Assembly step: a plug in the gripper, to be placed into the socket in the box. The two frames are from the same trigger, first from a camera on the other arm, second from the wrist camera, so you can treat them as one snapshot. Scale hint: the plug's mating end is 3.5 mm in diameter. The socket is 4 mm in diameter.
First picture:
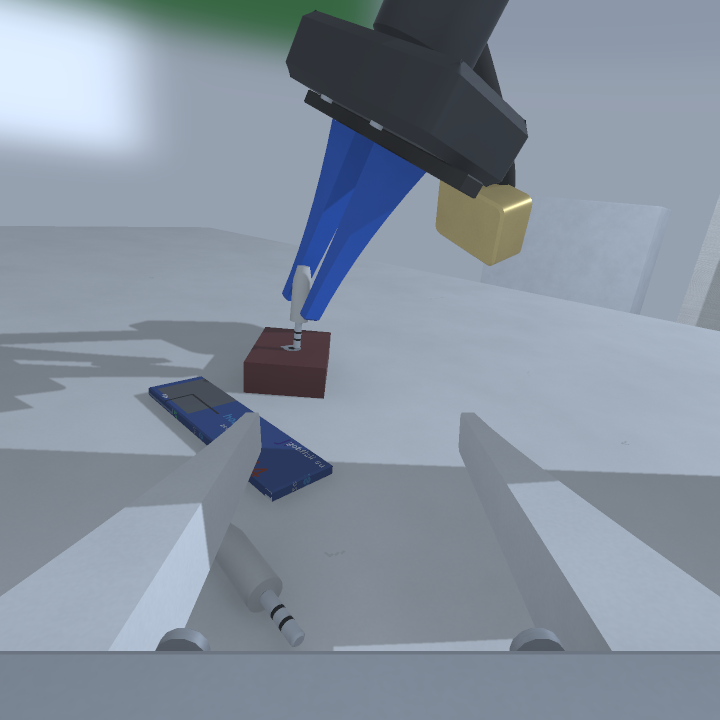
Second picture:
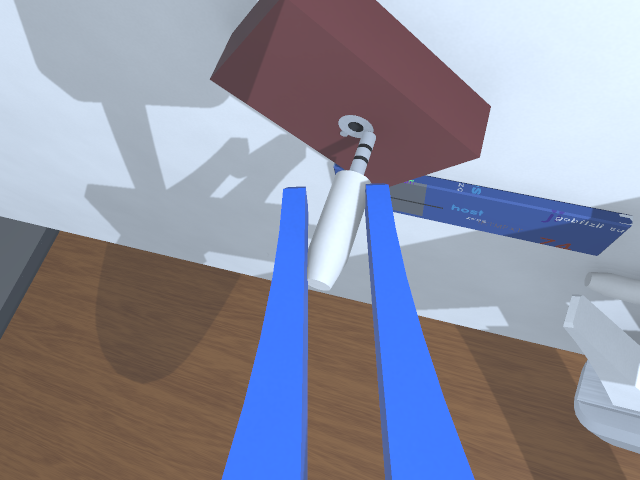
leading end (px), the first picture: (296, 348)
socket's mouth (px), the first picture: (292, 348)
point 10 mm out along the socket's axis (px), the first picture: (293, 329)
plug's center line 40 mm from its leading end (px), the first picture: (303, 267)
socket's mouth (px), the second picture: (355, 126)
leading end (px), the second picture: (369, 134)
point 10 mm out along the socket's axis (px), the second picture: (344, 160)
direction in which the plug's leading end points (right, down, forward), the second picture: [0.31, -0.87, 0.38]
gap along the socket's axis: 1 mm
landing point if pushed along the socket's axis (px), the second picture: (371, 130)
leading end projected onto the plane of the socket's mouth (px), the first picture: (296, 350)
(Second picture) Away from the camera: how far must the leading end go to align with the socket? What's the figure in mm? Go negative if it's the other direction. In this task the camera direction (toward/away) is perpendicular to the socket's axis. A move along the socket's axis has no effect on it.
1
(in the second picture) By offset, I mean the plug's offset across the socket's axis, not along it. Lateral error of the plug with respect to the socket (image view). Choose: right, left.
Right
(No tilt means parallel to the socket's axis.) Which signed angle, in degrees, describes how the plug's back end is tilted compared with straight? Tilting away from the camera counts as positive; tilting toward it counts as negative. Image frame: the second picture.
-3°
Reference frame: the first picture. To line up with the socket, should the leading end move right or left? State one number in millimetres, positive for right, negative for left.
-2
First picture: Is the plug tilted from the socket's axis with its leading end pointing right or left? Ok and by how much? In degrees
left, 2°
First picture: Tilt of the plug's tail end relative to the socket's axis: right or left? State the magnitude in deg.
right, 2°
